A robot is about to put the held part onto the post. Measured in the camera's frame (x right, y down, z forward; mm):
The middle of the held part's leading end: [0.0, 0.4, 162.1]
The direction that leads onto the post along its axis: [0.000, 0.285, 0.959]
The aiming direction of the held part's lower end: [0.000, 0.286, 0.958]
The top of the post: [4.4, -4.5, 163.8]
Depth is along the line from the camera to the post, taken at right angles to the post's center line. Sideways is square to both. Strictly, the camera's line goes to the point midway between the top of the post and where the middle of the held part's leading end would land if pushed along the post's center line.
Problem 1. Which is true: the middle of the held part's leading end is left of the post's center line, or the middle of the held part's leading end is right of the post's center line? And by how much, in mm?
left, 4 mm

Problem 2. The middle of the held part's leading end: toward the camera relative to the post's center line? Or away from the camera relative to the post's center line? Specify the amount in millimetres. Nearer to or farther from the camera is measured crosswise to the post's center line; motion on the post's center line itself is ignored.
toward, 5 mm

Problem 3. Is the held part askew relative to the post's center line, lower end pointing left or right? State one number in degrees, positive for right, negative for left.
0
